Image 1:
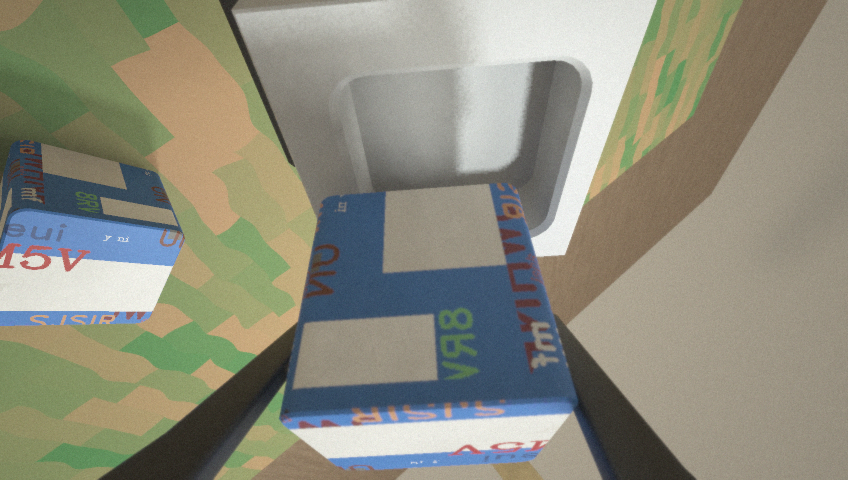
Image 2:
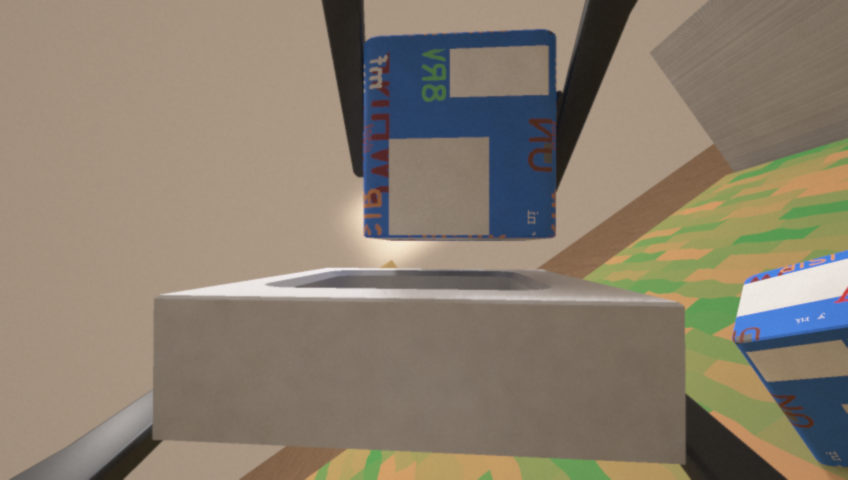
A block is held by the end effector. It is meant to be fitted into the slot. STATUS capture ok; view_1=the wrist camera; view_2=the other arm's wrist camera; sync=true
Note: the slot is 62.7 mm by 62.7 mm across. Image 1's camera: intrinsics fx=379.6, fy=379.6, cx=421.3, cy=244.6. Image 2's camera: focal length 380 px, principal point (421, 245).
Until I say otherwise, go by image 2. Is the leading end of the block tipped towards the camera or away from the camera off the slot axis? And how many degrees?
0°
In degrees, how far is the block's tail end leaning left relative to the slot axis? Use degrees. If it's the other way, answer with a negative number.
0
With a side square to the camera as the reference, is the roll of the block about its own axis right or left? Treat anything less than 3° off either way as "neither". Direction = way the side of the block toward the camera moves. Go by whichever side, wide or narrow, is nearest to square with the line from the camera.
neither
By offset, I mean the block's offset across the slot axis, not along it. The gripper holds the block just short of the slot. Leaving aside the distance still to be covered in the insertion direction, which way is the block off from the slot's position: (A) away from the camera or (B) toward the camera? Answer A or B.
A
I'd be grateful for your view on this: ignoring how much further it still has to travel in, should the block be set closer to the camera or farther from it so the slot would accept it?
closer
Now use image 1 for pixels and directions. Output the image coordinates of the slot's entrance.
(458, 174)
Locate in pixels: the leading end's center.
(423, 251)
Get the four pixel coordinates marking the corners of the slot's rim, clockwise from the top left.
(328, 83), (592, 60), (544, 235), (372, 247)
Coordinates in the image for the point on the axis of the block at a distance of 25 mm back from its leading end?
(426, 319)
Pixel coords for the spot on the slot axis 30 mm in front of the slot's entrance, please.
(470, 252)
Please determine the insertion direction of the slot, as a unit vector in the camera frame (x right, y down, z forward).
[-0.03, -0.77, 0.64]
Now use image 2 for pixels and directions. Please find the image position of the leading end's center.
(456, 239)
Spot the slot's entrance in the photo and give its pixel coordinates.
(415, 276)
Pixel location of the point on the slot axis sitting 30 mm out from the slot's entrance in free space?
(415, 175)
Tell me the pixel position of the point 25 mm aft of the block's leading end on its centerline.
(456, 167)
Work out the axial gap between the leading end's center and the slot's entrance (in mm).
11.5
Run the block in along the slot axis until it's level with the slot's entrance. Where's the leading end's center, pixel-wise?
(456, 272)
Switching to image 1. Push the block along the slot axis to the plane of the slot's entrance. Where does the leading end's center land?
(422, 225)
